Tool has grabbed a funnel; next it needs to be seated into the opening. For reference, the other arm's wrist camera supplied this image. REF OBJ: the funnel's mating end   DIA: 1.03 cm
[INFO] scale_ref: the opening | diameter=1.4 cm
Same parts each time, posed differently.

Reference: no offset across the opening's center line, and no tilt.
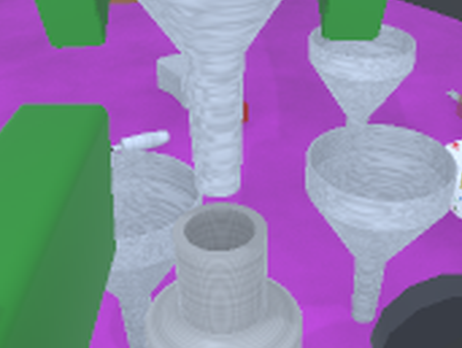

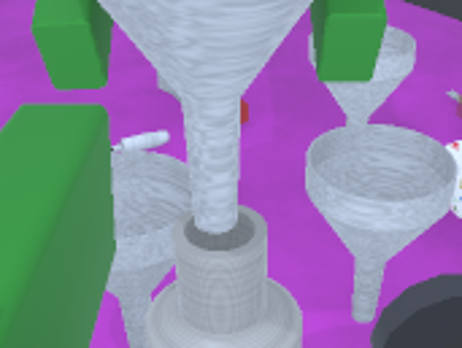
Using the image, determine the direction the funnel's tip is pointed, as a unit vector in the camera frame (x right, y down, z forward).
[0.02, 0.82, 0.58]

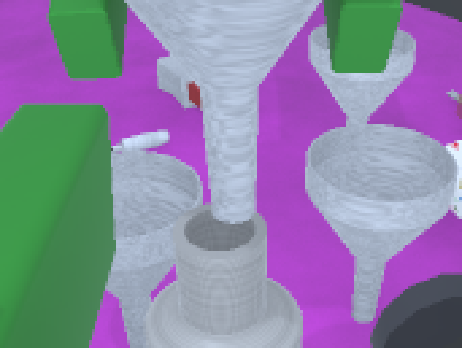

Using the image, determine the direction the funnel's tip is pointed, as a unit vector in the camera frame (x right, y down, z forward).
[0.04, 0.82, 0.58]

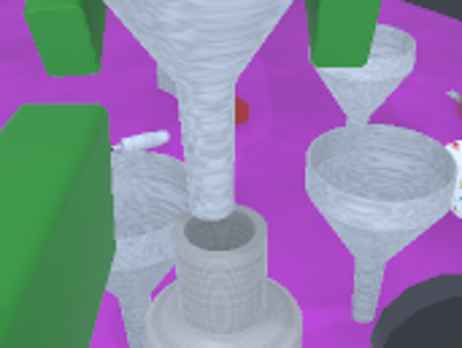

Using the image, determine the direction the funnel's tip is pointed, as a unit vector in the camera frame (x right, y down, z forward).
[0.03, 0.82, 0.58]

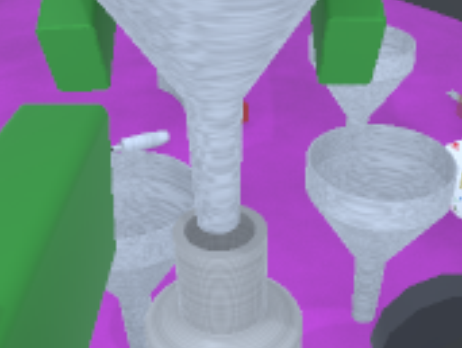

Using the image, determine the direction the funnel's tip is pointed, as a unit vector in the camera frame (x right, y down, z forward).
[0.03, 0.82, 0.58]
